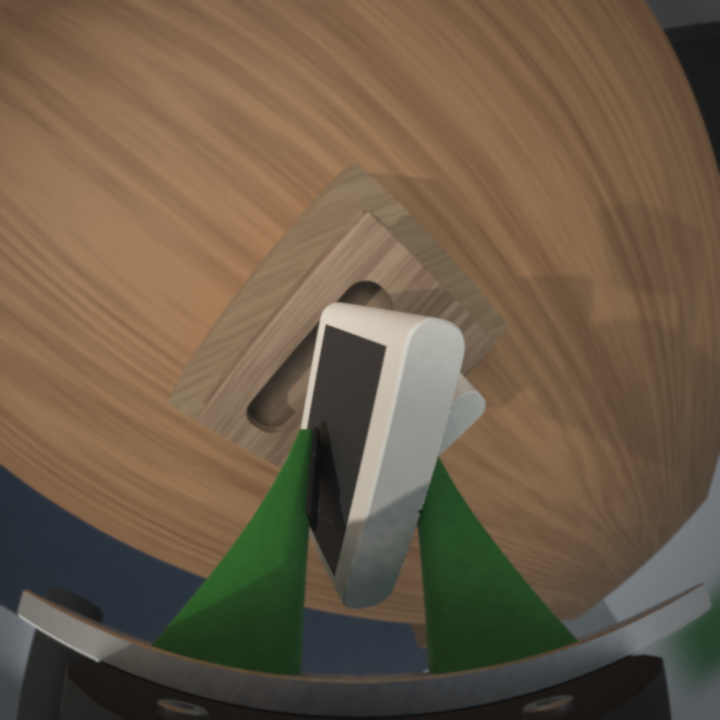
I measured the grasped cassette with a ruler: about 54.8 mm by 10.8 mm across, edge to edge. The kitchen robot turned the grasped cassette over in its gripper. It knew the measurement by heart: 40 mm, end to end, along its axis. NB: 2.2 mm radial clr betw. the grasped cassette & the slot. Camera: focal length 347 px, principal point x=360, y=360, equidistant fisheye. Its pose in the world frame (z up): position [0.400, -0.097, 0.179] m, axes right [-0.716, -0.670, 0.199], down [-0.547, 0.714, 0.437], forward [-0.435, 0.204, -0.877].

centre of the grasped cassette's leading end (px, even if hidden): x=324, y=411
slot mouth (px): x=314, y=363
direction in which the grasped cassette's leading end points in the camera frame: [-0.39, -0.20, 0.90]
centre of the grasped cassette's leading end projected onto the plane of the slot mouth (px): x=317, y=375
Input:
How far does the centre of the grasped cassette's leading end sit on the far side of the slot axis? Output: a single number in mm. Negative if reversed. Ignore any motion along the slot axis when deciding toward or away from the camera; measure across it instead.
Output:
4.0
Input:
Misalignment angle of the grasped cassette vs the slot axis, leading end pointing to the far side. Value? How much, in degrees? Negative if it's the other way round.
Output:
12
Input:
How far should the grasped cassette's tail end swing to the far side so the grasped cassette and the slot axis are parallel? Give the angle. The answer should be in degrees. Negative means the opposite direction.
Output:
12
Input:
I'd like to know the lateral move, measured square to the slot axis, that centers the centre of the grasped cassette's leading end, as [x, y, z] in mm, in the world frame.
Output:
[3.0, -2.6, 0.0]
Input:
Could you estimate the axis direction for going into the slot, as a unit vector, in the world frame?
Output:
[0.00, 0.00, -1.00]
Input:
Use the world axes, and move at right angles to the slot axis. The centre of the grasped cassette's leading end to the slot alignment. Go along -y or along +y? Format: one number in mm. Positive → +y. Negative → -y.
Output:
-2.6
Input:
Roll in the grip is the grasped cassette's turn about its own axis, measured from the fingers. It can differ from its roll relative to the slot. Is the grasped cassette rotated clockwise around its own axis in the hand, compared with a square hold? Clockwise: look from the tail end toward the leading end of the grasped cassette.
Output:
yes
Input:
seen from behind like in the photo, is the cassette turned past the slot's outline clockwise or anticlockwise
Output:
anticlockwise
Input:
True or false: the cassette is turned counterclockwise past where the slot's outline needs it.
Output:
True
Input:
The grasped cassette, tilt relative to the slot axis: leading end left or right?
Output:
left
